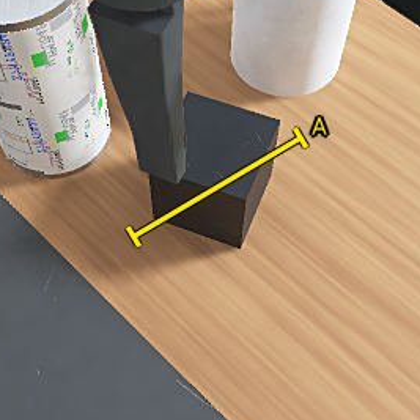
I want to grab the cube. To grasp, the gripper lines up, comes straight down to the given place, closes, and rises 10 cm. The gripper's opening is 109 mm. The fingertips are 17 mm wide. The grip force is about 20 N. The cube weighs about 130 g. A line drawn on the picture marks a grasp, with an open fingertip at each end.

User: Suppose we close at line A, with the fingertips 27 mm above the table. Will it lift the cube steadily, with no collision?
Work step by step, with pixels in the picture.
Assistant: Open fingertips: (133, 236) and (300, 137)
Way in: clear.
The fingers overlap it by 25 mm from their tips.
Width at the pads: 65 mm
Once gripped, the pads press on it about 15° from head-on.
Weight: about 130 g
Center of mass: (214, 171), 11 mm horizontally from the middle of where it's gripped
The pads can hold that.
Answer: Yes.
